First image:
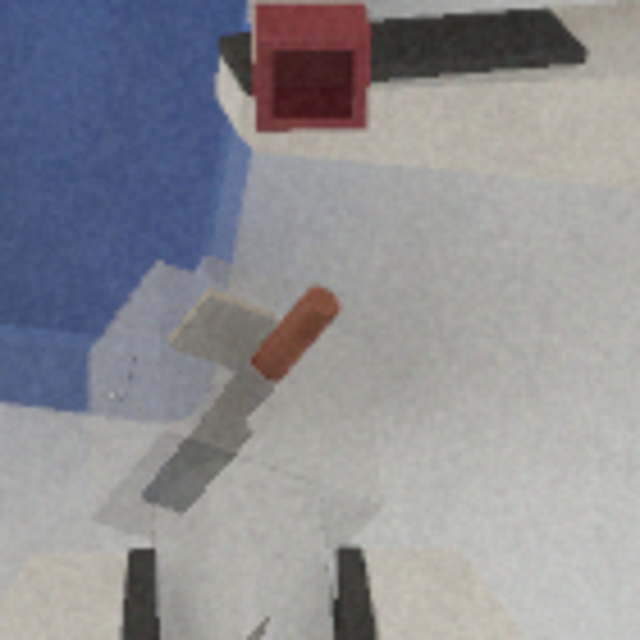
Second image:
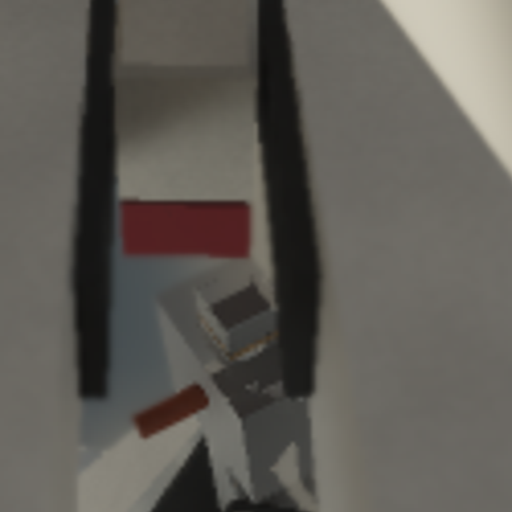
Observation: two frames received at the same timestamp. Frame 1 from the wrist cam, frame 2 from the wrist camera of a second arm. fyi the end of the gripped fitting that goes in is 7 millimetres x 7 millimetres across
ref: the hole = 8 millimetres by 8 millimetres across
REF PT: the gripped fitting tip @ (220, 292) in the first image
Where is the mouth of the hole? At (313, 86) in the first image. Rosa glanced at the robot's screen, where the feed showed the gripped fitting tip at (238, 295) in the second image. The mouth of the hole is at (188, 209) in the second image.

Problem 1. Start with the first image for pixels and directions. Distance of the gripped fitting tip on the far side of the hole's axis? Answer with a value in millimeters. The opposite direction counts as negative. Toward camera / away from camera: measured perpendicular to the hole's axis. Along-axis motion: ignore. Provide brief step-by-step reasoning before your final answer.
The first image: tip at (220, 292), hole at (313, 86)
The second image: tip at (238, 295), hole at (188, 209)
Let g be the gap along the axis, d the offset away from the first image's camera, and s the offset to the right in the first image
s ≈ -9.8 mm
In the first image it looks 17.2 mm out along the axis: 0.52 g + 0.86 d + 0.05 s = 17.2
In the second image it looks 5.2 mm across the axis (right is positive): 1.0 d - 0.1 s = 5.2
Solving: g = 27.0 mm, d = 4.2 mm
Final answer: 4.2
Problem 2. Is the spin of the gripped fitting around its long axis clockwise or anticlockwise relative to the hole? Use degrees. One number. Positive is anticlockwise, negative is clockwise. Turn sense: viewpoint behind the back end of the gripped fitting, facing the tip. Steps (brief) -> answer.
Across its tip, its midline runs from (186, 279) to (254, 305)
Matched to the hole, that would run from (181, 293) to (260, 290)
So it's rolled about 31° clockwise
Final answer: -31
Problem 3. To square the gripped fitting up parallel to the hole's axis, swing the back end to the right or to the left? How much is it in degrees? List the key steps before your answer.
Tip at (220, 292)
30 mm back along its center line: (240, 563)
If it were straight, that would be at (226, 536)
The difference has a component of 12.0 px to the right
At about 13.12 px/mm, that's 12.0 / 13.12 = 0.9 mm
Its back end leans asin(0.9 / 30) = 2° that way, so its tip points to the left
Final answer: 2° left
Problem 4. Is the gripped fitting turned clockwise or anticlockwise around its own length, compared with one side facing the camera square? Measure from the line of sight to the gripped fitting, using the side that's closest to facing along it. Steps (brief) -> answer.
Across its tip, its midline runs from (186, 279) to (254, 305)
Square to the camera, that would run from (181, 295) to (260, 289)
So it's rolled about 33° clockwise
Final answer: Clockwise
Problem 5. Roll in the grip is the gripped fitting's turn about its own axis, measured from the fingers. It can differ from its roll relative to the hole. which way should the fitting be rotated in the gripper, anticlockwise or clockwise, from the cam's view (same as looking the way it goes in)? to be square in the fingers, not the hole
anticlockwise
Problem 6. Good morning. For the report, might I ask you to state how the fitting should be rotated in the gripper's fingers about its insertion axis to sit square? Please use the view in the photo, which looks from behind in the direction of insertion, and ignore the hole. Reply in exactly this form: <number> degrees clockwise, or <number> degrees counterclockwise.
31 degrees counterclockwise
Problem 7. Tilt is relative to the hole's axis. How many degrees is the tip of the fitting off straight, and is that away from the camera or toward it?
6°, toward the camera
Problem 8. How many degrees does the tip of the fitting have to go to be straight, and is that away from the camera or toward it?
6°, away from the camera
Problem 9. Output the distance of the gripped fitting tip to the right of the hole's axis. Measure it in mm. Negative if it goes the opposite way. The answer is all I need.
-9.8
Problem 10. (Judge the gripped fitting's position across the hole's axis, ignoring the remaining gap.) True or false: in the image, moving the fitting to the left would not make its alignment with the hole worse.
False
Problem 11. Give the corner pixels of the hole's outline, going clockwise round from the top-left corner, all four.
(273, 51), (355, 51), (352, 120), (272, 120)
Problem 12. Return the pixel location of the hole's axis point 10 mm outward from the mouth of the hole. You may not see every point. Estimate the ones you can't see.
(319, 140)
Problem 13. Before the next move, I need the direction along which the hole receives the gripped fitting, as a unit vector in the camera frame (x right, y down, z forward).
[0.00, -0.74, 0.67]
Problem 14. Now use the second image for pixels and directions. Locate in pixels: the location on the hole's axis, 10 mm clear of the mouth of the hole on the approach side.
(189, 274)
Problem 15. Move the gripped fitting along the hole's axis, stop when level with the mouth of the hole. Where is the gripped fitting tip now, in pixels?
(243, 129)
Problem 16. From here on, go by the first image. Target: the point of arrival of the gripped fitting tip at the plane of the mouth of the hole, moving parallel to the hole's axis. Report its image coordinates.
(217, 128)
